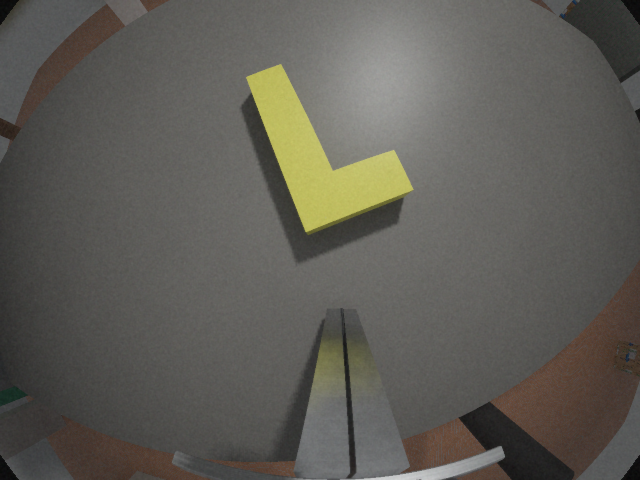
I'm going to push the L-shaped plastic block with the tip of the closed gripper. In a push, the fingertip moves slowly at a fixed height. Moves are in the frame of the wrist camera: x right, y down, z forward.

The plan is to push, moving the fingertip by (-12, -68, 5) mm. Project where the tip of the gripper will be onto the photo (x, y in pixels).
(319, 191)

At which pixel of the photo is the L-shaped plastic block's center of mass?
(310, 148)

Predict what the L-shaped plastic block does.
It slides along with almost no turn.
